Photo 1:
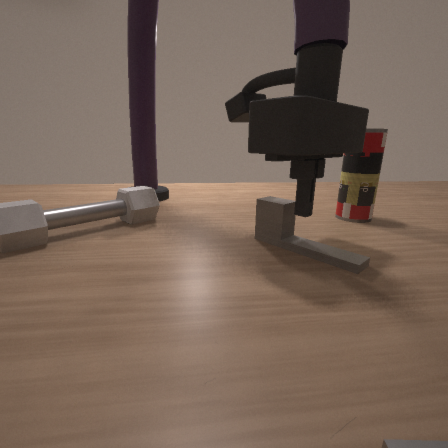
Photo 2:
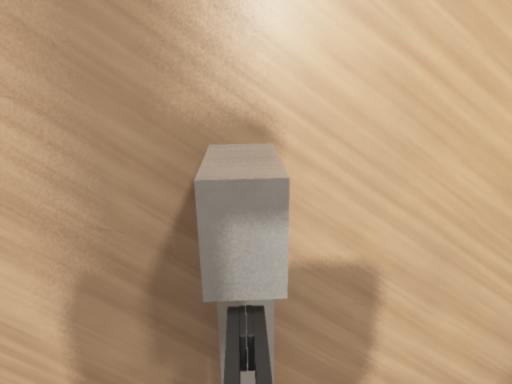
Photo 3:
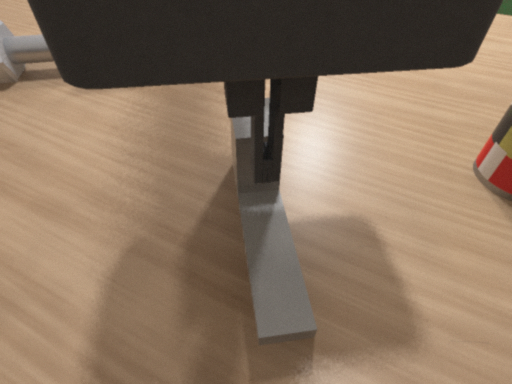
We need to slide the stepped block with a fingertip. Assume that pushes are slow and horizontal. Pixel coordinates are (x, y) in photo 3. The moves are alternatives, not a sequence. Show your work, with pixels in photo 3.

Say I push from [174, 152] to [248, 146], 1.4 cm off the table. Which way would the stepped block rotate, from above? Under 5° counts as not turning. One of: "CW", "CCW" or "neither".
Center of mass: [258, 178]
Looking along the push, its line passes 3.7 cm left of the center of mass.
Pushing on the left turns it clockwise.
Answer: CW

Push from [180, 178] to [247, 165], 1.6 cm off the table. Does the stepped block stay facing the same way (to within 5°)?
Center of mass: [258, 178]
Looking along the push, its line passes 1.6 cm left of the center of mass.
Pushing on the left turns it clockwise.
Answer: No.
